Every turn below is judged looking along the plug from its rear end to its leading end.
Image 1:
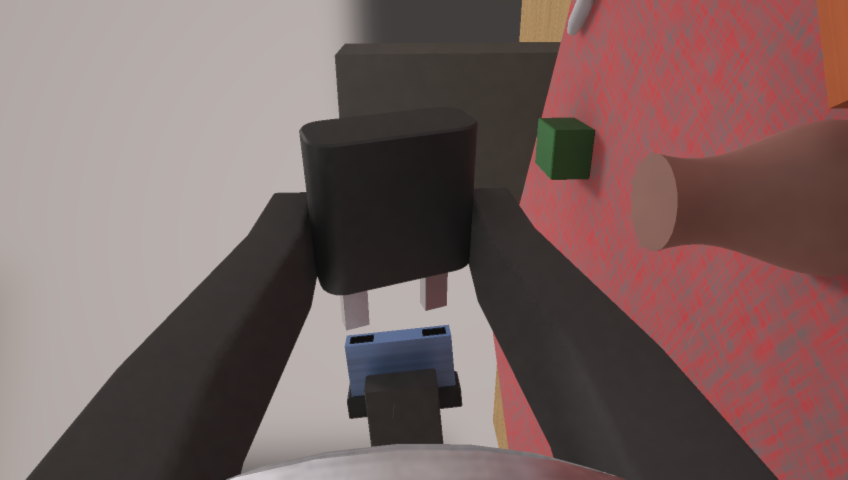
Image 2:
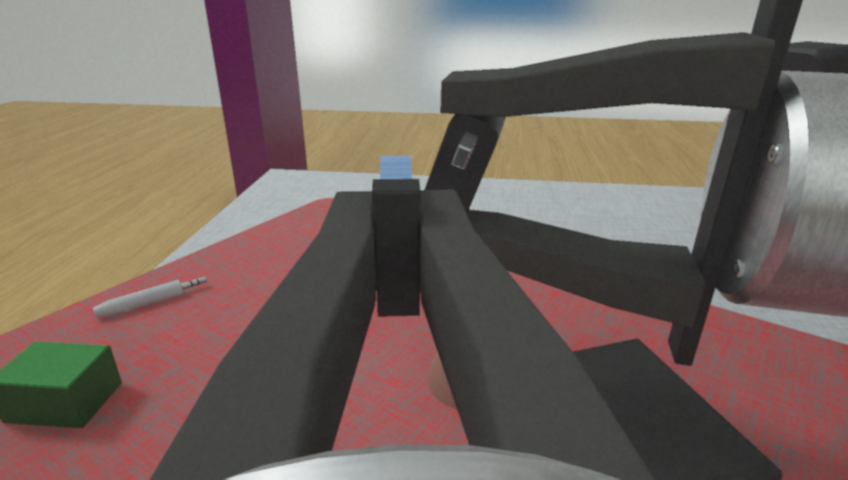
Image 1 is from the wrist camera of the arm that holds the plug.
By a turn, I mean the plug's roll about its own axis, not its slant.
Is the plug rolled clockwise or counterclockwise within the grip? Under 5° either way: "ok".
counterclockwise
